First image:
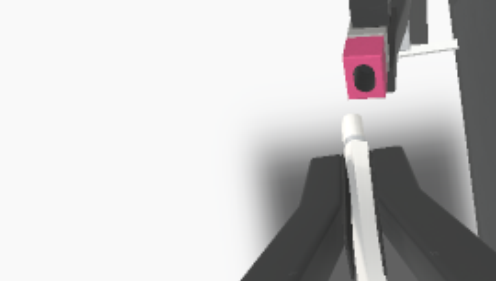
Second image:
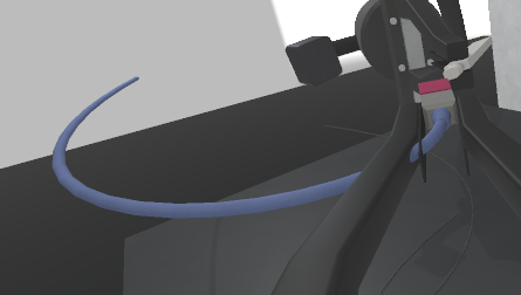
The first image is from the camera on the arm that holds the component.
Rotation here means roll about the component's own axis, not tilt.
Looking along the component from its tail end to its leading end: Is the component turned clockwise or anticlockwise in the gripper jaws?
clockwise

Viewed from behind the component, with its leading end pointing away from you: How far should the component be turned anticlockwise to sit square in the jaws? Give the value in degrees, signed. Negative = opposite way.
14

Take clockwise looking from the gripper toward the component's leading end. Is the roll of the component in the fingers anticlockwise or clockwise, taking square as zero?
clockwise
